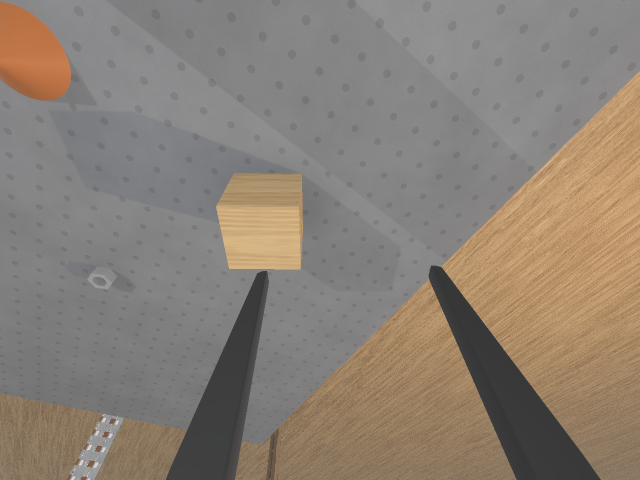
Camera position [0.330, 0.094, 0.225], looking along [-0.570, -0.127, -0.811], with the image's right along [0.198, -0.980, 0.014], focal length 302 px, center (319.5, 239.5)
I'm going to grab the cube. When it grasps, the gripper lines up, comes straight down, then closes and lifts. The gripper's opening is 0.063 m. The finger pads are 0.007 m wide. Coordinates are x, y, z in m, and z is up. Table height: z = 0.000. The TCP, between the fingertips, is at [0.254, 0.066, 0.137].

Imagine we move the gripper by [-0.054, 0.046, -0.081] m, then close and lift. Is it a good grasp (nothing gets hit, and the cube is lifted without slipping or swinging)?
No.

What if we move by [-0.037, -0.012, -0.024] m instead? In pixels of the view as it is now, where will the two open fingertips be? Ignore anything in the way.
[288, 298] and [407, 295]

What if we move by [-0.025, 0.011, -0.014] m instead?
[242, 292] and [377, 287]
